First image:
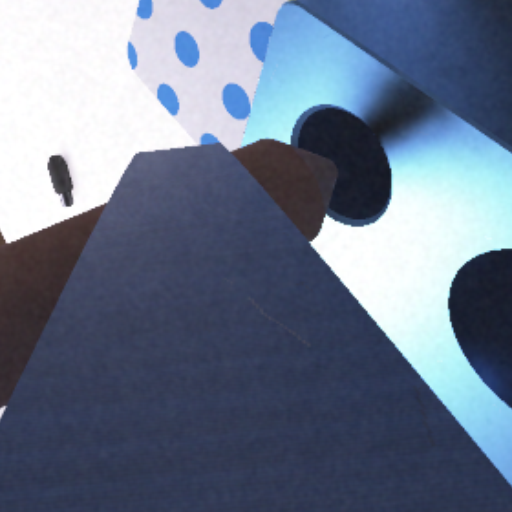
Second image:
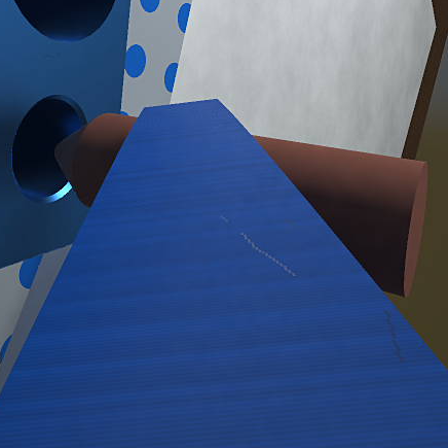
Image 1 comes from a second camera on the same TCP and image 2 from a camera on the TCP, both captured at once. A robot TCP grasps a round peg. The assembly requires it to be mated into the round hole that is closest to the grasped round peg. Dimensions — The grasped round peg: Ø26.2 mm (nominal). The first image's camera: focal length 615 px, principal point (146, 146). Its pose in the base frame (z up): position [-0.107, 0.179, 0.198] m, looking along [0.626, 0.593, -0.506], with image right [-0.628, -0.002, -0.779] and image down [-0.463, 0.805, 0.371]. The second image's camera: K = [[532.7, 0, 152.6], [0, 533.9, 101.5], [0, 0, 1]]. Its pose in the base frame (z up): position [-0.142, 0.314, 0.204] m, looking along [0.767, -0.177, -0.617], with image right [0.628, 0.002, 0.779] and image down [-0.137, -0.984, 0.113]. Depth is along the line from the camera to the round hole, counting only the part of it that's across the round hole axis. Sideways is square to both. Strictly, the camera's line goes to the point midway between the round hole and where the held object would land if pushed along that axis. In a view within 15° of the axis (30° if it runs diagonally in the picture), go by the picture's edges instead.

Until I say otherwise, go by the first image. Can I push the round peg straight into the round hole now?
Yes. It's lined up and straight, so guide it straight in.
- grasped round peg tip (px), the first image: (328, 169)
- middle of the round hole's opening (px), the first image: (337, 166)
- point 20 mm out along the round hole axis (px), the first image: (277, 194)
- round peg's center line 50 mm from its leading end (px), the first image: (158, 249)
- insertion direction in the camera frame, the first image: [0.83, -0.32, 0.45]
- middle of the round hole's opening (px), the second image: (53, 149)
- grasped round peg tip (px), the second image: (61, 151)
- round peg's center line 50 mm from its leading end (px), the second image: (217, 185)
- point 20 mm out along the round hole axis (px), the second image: (107, 160)
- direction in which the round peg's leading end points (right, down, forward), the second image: [-0.84, -0.11, 0.54]
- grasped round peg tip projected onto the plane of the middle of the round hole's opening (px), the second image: (53, 149)
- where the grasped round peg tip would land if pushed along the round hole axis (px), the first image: (337, 165)
